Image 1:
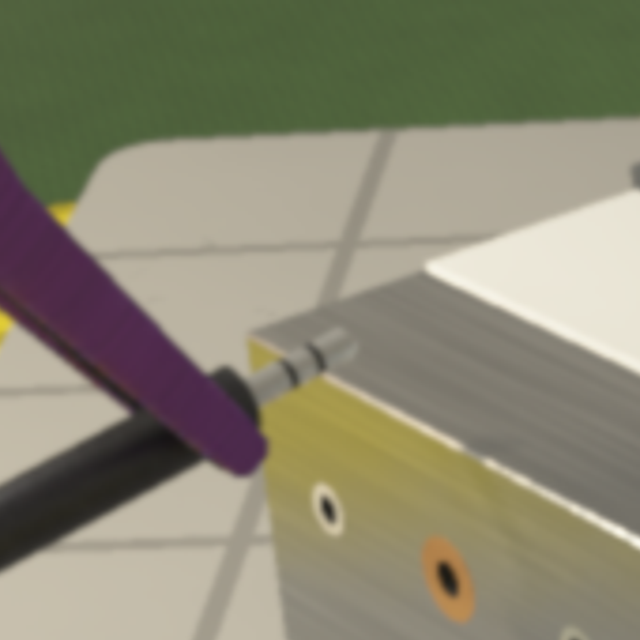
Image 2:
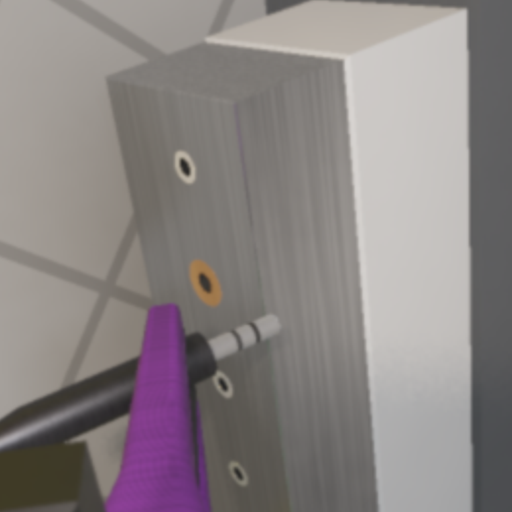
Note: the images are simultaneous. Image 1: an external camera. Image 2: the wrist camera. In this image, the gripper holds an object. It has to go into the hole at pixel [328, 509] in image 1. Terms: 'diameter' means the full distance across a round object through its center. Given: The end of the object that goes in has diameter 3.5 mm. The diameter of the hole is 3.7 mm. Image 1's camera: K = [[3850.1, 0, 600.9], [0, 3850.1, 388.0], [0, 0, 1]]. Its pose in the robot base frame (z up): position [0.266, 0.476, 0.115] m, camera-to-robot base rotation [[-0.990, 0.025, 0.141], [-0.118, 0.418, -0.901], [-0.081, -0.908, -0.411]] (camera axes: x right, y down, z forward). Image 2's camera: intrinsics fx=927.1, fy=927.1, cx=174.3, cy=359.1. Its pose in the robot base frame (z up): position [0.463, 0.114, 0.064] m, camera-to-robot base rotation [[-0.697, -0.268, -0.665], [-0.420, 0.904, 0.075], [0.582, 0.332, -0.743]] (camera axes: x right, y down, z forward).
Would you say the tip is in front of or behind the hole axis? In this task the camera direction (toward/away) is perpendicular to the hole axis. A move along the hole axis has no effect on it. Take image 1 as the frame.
In front

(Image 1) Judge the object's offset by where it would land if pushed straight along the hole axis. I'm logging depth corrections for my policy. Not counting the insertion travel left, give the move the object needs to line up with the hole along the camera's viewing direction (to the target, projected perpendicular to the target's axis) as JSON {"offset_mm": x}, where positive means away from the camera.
{"offset_mm": 31.2}

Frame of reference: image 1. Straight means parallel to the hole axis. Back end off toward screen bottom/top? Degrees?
Toward screen bottom, 8°

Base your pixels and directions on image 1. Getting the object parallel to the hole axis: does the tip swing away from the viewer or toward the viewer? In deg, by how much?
Away, 4 deg

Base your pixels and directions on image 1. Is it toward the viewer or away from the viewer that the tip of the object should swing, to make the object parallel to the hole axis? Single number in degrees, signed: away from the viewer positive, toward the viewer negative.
4

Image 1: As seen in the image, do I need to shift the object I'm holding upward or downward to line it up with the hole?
downward

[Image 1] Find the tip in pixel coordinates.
(349, 340)

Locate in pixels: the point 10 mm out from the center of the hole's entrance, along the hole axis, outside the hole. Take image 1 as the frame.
(253, 538)

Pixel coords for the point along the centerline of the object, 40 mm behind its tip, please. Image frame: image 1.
(28, 513)

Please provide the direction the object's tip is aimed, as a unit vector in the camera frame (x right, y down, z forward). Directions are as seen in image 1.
[0.78, -0.44, 0.45]

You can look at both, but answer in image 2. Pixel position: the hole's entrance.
(185, 167)

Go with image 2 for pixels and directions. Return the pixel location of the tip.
(276, 322)

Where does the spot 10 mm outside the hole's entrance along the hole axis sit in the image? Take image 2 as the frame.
(140, 185)

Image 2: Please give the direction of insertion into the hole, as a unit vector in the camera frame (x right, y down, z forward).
[0.80, -0.42, 0.43]

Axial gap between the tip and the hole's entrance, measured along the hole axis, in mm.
6.4 mm

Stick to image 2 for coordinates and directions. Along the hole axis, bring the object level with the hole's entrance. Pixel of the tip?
(304, 307)

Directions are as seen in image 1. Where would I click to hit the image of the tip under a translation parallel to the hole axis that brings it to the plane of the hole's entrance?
(399, 322)

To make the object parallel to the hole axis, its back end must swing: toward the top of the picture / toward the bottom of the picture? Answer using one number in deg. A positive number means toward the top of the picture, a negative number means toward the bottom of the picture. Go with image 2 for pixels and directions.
-4

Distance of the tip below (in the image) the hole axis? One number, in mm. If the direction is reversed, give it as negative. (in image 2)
31.5
